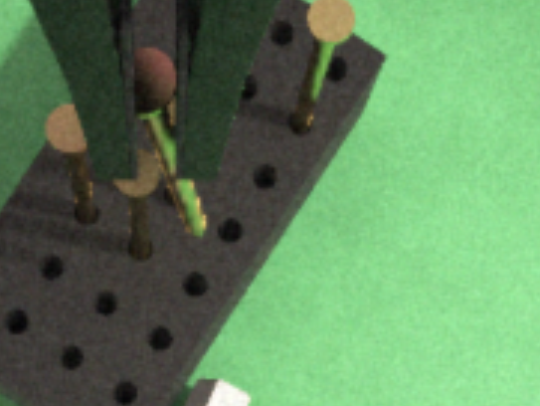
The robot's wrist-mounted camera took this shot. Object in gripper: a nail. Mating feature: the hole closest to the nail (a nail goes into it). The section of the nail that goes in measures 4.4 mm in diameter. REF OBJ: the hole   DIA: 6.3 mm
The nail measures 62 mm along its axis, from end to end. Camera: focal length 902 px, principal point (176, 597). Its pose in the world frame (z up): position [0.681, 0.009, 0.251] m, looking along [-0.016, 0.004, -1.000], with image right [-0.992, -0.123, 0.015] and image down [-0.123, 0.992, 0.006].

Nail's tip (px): (199, 236)
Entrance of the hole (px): (194, 284)
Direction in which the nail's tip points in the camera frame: [0.16, -0.03, 0.99]
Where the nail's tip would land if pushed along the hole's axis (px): (194, 285)
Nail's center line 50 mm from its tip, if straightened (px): (212, 111)
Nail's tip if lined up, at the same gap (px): (200, 235)
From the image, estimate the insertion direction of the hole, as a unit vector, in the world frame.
[0.00, 0.00, -1.00]
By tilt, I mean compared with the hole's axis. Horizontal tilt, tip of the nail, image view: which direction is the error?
Right
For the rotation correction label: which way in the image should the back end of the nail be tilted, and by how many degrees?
Right, 9.7°
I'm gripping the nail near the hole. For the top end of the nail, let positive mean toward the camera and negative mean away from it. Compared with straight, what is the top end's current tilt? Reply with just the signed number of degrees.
2.6
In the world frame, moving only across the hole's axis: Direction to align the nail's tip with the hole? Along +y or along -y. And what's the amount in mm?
-y, 0.1 mm
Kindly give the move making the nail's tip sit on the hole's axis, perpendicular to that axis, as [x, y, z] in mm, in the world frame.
[-0.1, -0.1, 0.0]
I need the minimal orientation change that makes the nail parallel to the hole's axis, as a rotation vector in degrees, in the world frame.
[3, -10, 0]
